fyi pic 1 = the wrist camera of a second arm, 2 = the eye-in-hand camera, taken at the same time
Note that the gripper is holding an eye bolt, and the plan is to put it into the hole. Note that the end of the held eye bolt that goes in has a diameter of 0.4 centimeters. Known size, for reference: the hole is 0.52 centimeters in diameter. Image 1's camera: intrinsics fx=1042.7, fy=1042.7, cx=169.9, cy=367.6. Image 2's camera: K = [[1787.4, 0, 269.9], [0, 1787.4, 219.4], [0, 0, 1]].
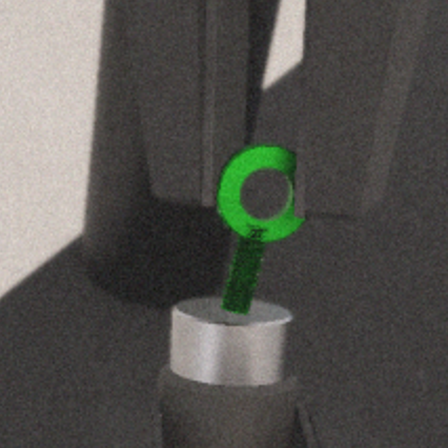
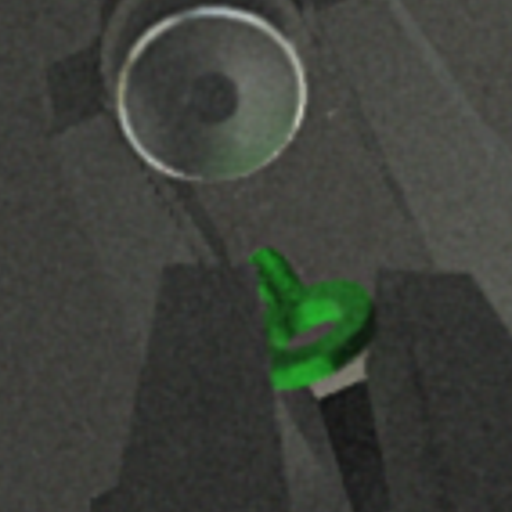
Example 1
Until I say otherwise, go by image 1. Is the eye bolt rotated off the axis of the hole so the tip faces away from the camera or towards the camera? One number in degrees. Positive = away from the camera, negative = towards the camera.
-1
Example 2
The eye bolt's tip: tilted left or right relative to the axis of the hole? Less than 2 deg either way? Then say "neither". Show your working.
Tip at [234, 310]
20 mm back along its center line: [274, 156]
If it were straight, that would be at [245, 152]
The difference has a component of 28.7 px right
At about 8.13 px/mm, that's 28.7 / 8.13 = 3.5 mm
Its rear end leans asin(3.5 / 20) = 10° that way, so its tip points left
Final answer: Left
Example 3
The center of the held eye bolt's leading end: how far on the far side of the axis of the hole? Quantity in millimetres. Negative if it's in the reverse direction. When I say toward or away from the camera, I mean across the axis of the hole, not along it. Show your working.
Image 1: tip at [234, 310], hole at [232, 309]
Image 2: tip at [266, 265], hole at [212, 98]
Let g be the gap along the axis, d the offset away from image 1's camera, and s the offset to the right in image 1
s ≈ 0.2 mm
In image 1 it looks -0.1 mm out along the axis: 0.98 g + 0.21 d = -0.1
In image 2 it looks 16.4 mm out along the axis: 0.38 g - 0.92 d - 0.12 s = 16.4
Solving: g = 3.4 mm, d = -16.4 mm
Final answer: -16.4
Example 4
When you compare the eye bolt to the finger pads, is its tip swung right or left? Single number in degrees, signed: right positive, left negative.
-9
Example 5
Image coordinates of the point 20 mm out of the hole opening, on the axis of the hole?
[242, 169]
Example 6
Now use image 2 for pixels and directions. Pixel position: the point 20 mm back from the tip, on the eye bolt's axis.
[326, 357]
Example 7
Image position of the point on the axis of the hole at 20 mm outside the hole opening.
[227, 190]
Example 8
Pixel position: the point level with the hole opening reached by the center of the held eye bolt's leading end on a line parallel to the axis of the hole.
[262, 249]
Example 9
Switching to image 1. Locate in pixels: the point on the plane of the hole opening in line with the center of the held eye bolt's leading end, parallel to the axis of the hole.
[232, 336]
